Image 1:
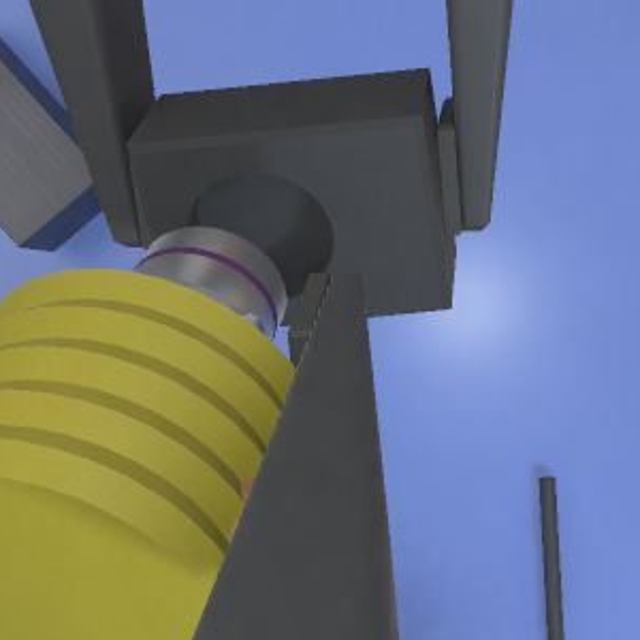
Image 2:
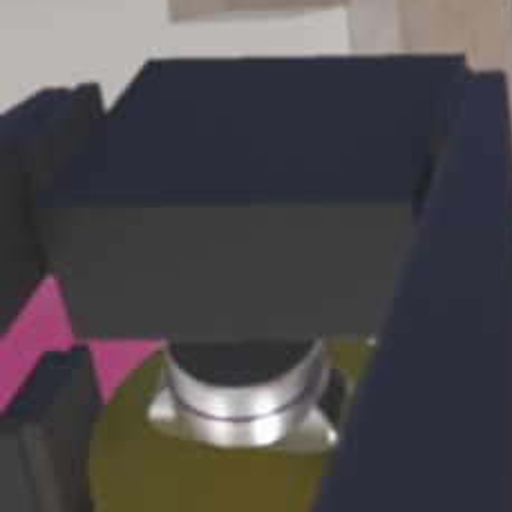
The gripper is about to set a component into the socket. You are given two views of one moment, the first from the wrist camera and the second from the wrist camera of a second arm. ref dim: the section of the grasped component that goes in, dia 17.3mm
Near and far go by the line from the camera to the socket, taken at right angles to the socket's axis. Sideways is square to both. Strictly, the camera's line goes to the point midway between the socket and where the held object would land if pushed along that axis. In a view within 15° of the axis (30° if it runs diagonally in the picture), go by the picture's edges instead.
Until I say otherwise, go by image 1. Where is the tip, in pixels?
(216,282)

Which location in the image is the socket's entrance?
(259,239)

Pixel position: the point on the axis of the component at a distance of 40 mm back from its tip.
(60,563)

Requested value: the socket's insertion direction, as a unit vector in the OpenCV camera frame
[-0.04, -0.42, 0.91]

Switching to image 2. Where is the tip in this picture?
(245,326)

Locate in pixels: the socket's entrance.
(258,256)

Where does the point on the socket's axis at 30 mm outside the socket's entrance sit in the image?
(305,458)

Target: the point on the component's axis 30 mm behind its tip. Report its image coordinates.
(258,480)

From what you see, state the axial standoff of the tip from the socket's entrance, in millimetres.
9.8 mm

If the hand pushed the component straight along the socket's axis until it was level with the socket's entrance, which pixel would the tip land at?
(228,256)

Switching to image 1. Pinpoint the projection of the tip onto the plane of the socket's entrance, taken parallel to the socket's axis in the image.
(233,242)

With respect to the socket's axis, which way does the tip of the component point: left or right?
right

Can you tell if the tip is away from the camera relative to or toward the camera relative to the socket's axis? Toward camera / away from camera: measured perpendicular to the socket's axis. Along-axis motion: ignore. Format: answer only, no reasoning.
away

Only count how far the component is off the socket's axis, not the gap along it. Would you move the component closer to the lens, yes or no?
Yes

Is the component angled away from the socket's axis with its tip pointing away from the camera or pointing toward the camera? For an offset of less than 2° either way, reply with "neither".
toward

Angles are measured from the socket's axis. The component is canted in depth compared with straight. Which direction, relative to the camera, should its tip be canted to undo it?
Away from the camera

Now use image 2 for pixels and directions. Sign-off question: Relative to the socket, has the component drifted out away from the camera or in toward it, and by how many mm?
Out away from the camera, 1.6 mm
